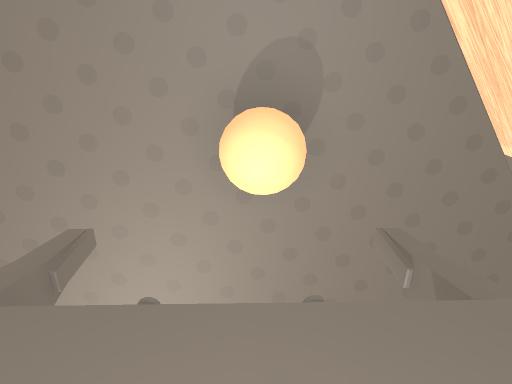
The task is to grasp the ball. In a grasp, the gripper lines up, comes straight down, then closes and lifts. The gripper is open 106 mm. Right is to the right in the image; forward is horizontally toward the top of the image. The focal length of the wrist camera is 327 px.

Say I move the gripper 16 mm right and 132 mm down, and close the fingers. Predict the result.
It's held firmly, and lifts cleanly.

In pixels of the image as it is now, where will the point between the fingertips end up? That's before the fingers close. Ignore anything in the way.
(260, 147)
